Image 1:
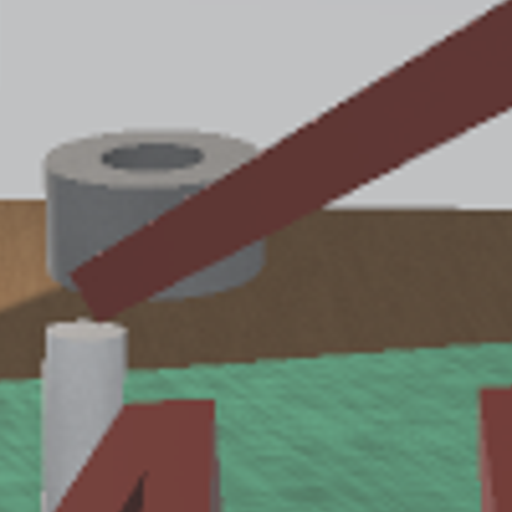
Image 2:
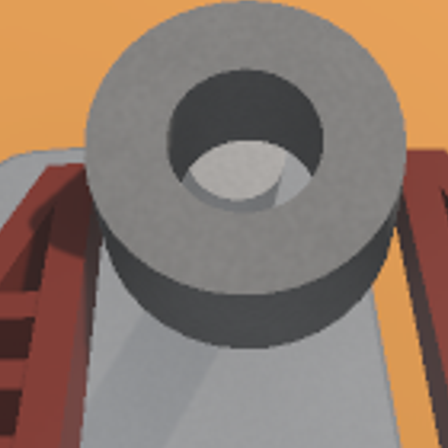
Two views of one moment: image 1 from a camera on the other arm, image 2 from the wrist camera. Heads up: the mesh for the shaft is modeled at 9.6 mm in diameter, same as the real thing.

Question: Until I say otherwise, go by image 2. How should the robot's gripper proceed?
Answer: Tilt the gripped spacer's tail end 6 deg right, pivoting on its leading end. Shift the gripped spacer 2.0 mm left and 8.8 mm to the far side. Then slide it straight on.
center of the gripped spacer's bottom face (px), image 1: [155, 267]
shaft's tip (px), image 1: [85, 330]
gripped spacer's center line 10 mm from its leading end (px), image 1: [153, 185]
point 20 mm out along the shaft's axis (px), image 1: [88, 166]
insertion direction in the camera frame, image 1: [-0.03, 0.99, 0.13]
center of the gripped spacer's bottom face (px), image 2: [247, 205]
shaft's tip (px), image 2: [235, 152]
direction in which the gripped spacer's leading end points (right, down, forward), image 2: [0.03, 0.53, 0.85]
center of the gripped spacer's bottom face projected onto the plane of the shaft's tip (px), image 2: [239, 242]
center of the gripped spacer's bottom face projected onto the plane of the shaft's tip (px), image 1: [153, 339]
